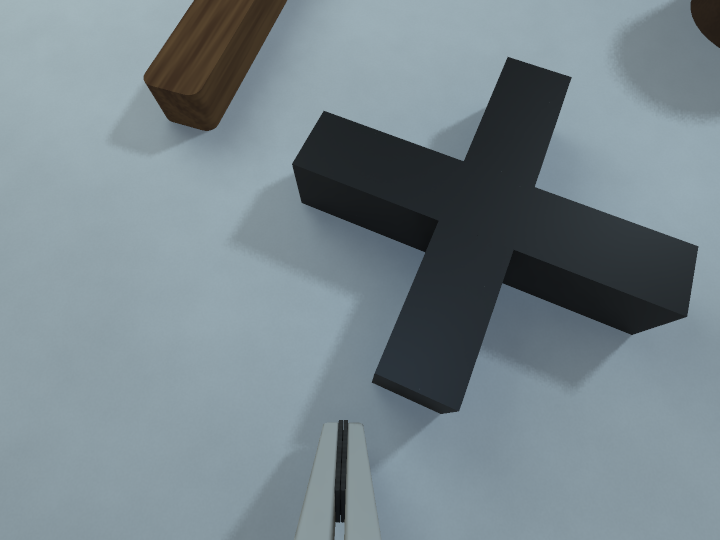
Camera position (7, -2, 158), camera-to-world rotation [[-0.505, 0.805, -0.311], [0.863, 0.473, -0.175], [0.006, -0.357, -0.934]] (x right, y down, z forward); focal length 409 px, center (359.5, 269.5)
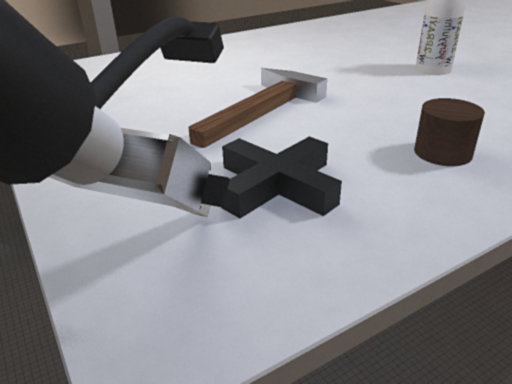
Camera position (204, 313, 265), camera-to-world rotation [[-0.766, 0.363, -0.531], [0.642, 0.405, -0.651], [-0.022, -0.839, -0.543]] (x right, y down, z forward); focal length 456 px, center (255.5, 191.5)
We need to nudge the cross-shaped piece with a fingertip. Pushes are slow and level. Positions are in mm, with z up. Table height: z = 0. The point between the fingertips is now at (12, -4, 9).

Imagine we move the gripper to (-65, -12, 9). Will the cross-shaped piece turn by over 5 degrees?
Yes.
